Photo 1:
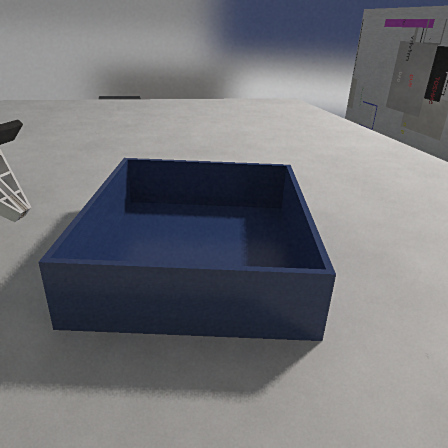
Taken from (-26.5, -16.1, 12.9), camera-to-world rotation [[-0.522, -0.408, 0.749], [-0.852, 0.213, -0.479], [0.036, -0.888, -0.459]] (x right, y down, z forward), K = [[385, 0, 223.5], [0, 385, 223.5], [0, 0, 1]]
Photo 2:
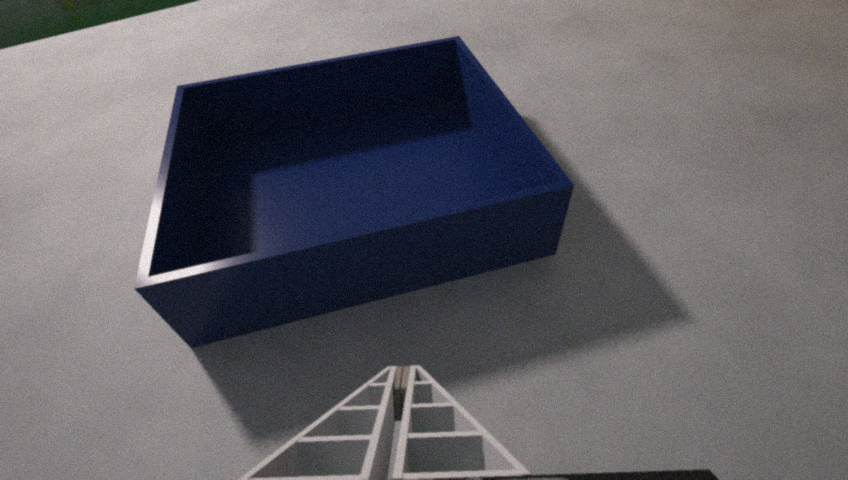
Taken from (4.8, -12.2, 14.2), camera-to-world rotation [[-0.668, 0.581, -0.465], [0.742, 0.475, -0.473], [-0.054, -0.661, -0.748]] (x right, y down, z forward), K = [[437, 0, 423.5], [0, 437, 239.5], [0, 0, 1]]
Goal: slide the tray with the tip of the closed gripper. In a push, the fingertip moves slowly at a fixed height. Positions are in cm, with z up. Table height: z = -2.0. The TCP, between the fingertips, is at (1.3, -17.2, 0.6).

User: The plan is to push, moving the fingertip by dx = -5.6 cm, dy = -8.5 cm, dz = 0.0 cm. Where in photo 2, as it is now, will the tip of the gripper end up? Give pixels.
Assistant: (356, 183)

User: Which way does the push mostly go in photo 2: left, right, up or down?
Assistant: up

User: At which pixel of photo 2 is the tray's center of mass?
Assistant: (352, 174)

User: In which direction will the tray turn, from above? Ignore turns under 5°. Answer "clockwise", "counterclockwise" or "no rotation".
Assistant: no rotation

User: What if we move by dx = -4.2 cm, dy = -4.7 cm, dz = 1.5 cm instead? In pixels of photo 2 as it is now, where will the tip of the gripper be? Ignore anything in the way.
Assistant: (389, 213)

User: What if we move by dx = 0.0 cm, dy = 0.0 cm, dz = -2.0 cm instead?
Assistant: (409, 405)

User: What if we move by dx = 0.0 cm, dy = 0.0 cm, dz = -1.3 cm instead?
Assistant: (407, 396)

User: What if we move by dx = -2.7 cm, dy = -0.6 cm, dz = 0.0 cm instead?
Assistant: (443, 316)
